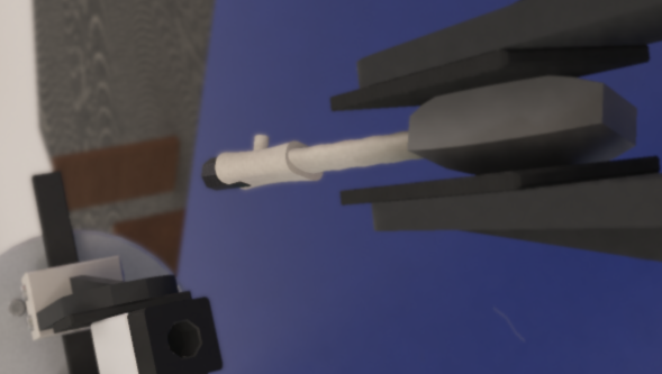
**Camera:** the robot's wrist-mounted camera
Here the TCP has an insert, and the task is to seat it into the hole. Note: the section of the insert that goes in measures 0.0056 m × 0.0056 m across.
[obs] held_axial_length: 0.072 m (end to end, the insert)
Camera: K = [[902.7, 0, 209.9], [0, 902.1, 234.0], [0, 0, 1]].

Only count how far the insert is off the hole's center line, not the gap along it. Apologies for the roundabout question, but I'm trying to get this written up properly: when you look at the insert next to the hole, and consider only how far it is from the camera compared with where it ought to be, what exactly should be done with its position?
Move it closer to the camera
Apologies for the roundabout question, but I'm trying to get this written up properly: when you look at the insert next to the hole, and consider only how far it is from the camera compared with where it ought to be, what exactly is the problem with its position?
It's too far from the camera
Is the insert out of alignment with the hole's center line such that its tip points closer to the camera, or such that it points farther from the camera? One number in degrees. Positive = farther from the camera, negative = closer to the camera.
-11
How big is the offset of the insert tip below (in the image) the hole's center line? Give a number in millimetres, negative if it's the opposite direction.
-26
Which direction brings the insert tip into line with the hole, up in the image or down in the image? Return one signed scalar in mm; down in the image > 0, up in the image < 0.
+26
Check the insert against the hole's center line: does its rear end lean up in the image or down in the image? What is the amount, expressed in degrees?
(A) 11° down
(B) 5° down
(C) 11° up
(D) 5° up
A
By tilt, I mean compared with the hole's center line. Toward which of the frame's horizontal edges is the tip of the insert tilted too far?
Toward the top edge
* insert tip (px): (212, 174)
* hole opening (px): (184, 339)
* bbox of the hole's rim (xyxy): [168, 321, 200, 357]
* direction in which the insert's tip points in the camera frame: [-0.69, 0.05, 0.72]
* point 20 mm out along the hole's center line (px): (247, 327)
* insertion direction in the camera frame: [-0.51, 0.19, 0.84]
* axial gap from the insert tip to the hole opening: 2 mm
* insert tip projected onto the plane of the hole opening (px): (205, 177)
